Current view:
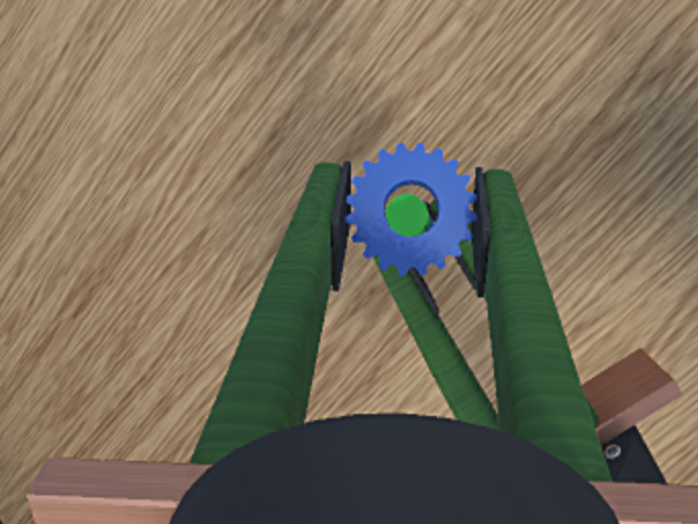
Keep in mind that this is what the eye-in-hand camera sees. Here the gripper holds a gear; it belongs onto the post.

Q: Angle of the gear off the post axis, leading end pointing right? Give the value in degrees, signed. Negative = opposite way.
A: -2
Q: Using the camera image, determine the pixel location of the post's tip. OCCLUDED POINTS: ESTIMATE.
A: [406, 215]
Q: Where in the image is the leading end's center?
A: [411, 211]
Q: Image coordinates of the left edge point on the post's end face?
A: [385, 215]
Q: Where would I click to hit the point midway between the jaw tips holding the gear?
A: [411, 195]
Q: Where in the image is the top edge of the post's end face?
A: [406, 193]
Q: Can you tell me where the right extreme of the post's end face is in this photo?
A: [427, 215]
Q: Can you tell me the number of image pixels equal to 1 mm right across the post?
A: 3.7
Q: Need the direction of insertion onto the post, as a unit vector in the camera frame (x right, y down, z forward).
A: [0.04, 0.19, 0.98]
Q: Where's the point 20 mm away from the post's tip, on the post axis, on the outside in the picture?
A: [402, 211]
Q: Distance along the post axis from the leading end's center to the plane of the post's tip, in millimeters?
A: Unclear when looking along the axis: about 19 to 39 mm. A look from the side would help.
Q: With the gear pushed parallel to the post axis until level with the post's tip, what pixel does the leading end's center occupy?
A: [414, 215]
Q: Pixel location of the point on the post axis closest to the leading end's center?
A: [401, 210]
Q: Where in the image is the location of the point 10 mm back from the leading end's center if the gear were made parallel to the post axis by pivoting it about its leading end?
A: [409, 208]
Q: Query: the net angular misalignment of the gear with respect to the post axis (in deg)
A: 2°
